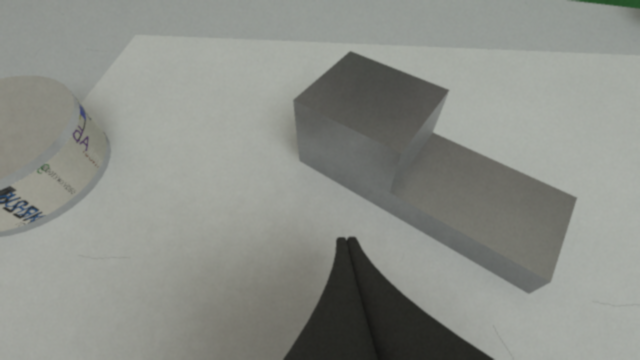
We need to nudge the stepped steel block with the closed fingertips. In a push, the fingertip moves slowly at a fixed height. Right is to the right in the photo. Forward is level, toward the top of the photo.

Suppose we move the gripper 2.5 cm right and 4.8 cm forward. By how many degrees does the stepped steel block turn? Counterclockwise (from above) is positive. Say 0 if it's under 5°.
0

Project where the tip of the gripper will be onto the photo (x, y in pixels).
(396, 151)

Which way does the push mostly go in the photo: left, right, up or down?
up

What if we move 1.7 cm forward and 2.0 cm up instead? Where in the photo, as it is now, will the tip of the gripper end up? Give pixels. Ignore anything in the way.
(347, 182)

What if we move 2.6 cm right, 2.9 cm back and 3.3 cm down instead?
(410, 351)

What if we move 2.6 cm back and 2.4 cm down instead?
(346, 340)

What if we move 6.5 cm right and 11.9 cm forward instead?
(446, 58)
